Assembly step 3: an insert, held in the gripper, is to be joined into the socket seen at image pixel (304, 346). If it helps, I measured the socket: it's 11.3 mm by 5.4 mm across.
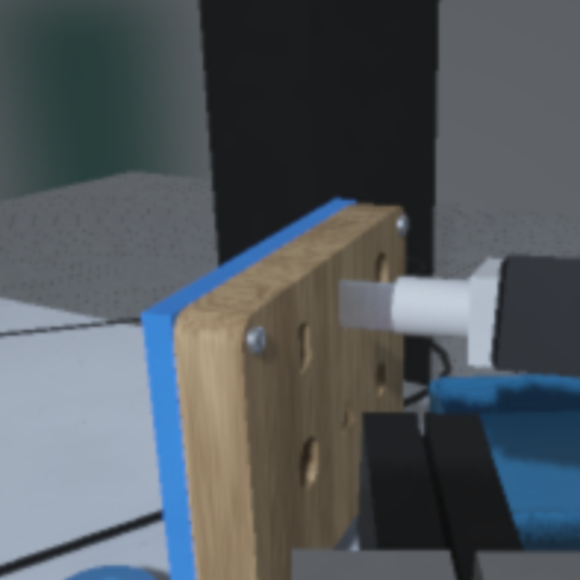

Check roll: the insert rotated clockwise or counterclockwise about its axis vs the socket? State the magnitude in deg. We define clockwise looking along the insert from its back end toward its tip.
Can't tell exactly from this view: probably between 19.0° clockwise and 9.0° counterclockwise. I'd look again from closer, or from another side.
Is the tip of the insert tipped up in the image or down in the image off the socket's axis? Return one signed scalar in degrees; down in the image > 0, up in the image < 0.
0.6
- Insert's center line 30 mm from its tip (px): (472,310)
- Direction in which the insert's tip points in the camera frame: [-0.94, -0.12, 0.32]
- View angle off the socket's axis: 69.7°
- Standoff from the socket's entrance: 9.2 mm
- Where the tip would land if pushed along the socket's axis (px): (304,298)
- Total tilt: 0.7°
